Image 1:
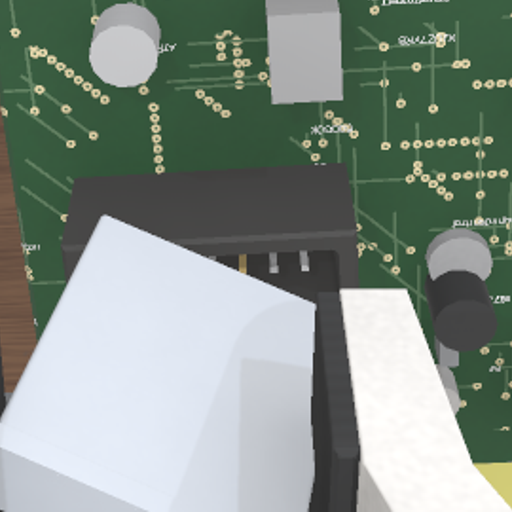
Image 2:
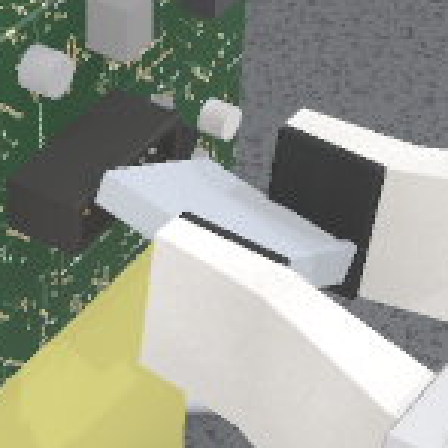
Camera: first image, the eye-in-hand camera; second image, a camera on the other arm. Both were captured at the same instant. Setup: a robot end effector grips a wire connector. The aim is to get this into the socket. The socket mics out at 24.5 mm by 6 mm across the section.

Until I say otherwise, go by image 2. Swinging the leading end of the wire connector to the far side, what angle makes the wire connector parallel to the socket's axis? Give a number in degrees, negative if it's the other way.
-8

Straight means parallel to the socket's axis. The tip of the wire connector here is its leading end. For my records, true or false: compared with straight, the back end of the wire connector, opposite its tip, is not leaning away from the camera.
True

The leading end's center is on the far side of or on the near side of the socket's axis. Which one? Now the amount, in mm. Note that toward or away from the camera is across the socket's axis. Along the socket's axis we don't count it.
near side, 1.3 mm

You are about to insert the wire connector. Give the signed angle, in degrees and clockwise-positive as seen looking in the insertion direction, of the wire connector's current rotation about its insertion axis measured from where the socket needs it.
+24°

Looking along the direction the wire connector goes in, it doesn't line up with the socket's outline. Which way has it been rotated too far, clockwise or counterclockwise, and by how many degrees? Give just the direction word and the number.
clockwise 24

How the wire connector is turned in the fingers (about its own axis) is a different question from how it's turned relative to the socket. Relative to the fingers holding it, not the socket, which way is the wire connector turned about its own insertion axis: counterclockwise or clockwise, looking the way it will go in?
Clockwise

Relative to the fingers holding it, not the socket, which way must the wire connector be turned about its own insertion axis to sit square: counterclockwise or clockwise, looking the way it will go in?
Counterclockwise

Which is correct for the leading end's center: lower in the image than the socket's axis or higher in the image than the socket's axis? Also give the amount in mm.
higher, 2.0 mm

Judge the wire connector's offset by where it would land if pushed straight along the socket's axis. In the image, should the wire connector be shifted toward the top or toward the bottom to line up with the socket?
Toward the bottom

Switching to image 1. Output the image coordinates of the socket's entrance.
(211, 282)

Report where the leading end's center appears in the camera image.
(214, 284)

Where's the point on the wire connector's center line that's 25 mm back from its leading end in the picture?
(145, 489)

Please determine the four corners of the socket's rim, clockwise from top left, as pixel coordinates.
(81, 263), (338, 249), (340, 301), (88, 314)

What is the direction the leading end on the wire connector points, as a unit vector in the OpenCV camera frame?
[0.21, -0.42, 0.88]

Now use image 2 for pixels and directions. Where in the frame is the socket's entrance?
(129, 184)

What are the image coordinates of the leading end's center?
(151, 179)

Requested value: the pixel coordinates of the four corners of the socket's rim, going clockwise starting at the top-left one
(82, 211), (175, 128), (174, 159), (83, 242)

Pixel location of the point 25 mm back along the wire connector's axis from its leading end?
(275, 259)

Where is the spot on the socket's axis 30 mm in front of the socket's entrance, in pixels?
(303, 256)

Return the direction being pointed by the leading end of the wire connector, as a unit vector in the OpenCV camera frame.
[-0.62, -0.52, 0.58]

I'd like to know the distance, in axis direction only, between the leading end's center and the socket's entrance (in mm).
3.6 mm

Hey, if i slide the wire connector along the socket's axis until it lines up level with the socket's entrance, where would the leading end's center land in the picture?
(131, 170)

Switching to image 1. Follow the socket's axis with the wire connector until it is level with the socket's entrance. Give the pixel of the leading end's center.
(214, 261)

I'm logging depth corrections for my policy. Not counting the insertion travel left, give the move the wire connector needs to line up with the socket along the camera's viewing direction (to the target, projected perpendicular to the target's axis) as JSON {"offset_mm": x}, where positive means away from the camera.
{"offset_mm": 2.4}
